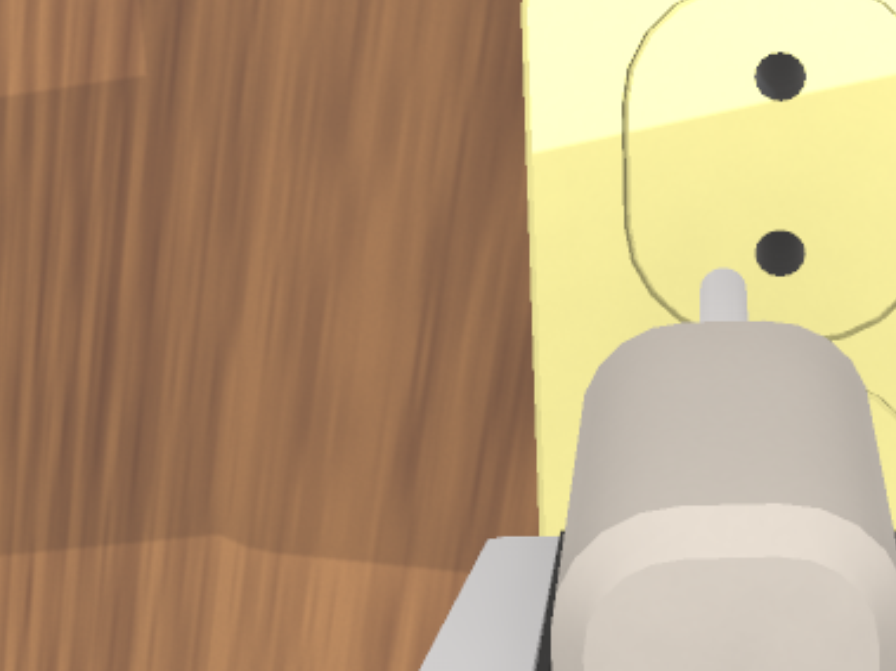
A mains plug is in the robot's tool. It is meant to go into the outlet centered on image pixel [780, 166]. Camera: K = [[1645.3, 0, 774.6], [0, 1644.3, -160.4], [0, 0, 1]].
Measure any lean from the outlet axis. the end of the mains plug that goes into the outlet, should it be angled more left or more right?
right
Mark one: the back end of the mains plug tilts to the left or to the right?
right
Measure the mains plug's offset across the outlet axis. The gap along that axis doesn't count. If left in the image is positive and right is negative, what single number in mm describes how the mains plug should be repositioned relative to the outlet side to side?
-5.0 mm
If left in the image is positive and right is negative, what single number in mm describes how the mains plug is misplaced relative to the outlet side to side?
+5.0 mm
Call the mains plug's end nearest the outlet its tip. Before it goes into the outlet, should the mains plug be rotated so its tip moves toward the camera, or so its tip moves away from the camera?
It should be rotated so its tip moves toward the camera.
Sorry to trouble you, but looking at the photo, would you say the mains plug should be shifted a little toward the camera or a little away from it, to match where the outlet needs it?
toward
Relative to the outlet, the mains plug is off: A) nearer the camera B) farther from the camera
B
